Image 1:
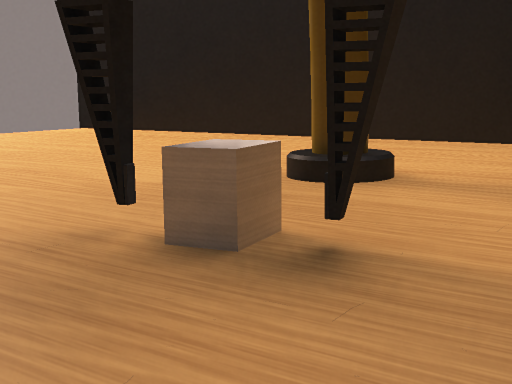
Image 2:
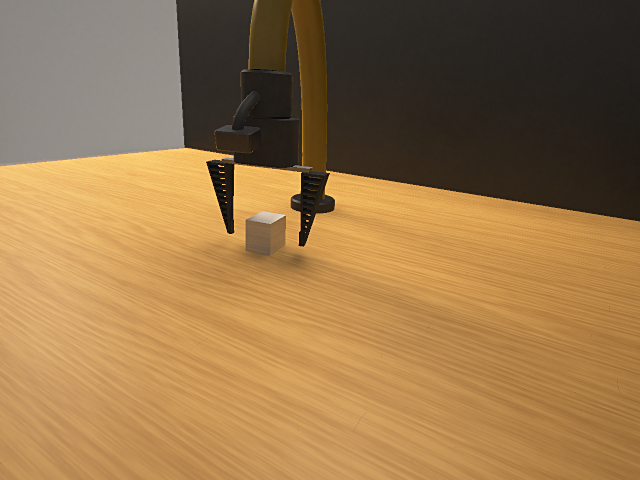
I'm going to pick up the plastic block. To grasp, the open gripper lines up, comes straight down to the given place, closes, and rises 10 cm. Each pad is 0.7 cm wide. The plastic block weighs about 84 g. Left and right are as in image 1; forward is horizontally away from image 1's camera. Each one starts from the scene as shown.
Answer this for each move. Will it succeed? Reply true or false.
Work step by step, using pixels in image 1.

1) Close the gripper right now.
Open fingertips: (132, 204) and (326, 217)
Their height above the table: 1.4 cm
Way in: clear.
The fingers overlap it by 3.3 cm from their tips.
Width at the pads: 3.8 cm
Once gripped, the pads press on it head-on.
Weight: about 84 g
Center of mass: (224, 190), 0.2 cm horizontally from the middle of where it's gripped
The pads can hold that.
Answer: true

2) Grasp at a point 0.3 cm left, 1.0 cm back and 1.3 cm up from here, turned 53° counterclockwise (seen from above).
Open fingertips: (103, 197) and (308, 178)
Their height above the table: 2.7 cm
Way in: clear.
The fingers overlap it by 2.0 cm from their tips.
They meet a corner or a slope.
That's too steep for friction to hold.
Answer: false

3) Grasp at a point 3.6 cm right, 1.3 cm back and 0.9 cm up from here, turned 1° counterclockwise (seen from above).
Open fingertips: (196, 189) and (412, 201)
Their height above the table: 2.3 cm
Way in: a finger hits the plastic block at (189, 144).
Answer: false
